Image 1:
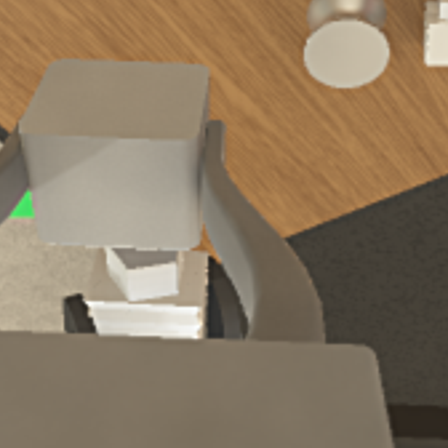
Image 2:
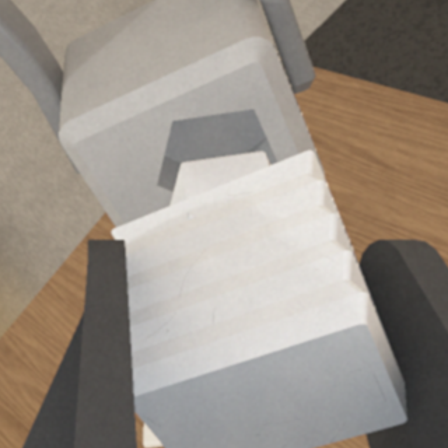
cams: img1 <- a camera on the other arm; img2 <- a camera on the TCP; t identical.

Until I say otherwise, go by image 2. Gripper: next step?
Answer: It's lined up and straight, so slide it straight in.
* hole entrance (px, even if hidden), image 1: [143, 210]
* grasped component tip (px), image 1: [146, 245]
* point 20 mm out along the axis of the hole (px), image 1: [148, 277]
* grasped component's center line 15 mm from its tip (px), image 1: [149, 292]
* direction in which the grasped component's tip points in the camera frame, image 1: [0.00, -0.78, -0.62]
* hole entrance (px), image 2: [216, 160]
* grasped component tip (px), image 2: [225, 199]
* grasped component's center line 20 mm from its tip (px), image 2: [246, 300]
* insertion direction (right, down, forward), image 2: [0.00, -0.66, 0.75]
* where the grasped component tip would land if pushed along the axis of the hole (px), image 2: [217, 159]
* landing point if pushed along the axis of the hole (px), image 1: [143, 211]
